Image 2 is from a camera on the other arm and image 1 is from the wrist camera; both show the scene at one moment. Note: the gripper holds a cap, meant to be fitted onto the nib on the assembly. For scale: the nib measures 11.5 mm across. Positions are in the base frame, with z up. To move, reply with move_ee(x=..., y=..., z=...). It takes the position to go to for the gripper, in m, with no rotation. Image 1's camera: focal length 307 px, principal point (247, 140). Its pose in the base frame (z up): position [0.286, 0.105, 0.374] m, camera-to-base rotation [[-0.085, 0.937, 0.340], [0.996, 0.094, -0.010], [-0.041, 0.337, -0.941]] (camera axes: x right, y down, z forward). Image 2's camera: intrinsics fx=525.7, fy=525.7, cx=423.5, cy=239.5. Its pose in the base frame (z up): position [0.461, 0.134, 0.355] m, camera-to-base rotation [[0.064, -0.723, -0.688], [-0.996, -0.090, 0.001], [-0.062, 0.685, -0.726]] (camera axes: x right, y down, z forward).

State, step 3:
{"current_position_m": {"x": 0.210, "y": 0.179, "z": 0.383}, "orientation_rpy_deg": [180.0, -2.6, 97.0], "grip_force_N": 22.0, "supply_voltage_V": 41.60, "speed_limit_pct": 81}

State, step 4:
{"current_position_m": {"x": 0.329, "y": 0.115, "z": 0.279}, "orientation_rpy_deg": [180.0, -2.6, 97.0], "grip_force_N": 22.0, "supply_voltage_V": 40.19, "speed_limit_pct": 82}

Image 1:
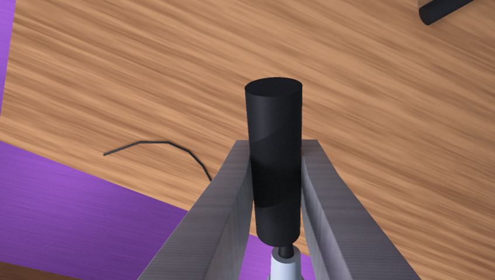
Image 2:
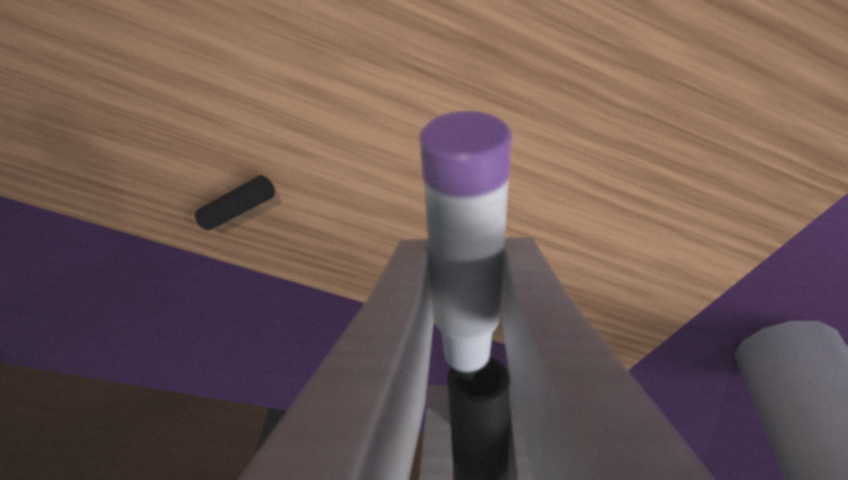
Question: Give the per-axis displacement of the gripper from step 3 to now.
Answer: {"x": 0.119, "y": -0.064, "z": -0.104}
